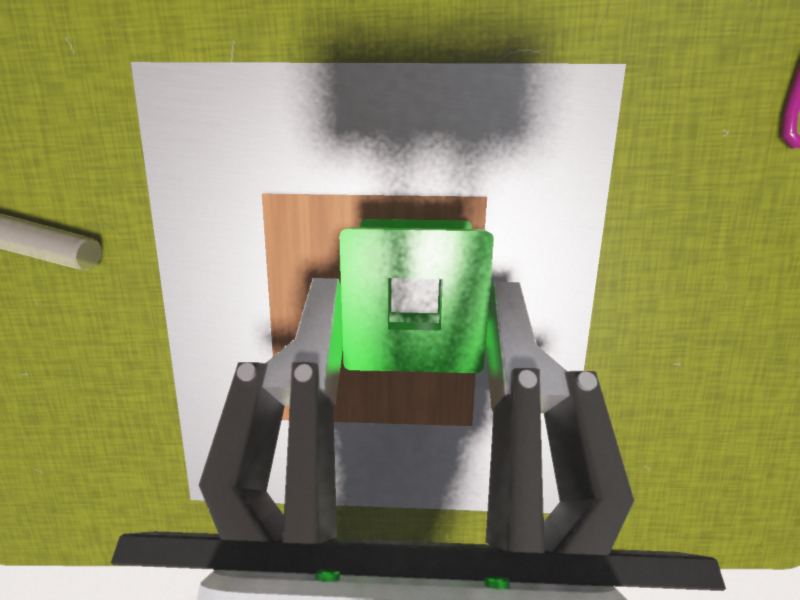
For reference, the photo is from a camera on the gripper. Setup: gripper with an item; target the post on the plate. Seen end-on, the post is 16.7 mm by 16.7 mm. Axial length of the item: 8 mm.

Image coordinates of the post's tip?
(414, 290)

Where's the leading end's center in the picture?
(414, 298)

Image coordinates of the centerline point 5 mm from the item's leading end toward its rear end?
(414, 302)

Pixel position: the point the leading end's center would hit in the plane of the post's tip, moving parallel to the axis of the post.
(414, 294)

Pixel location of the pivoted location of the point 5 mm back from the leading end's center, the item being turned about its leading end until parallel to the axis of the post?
(414, 301)

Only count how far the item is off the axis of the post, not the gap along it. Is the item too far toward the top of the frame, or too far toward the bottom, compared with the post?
Too far toward the bottom

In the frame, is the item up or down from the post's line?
It's down from the line in the frame.
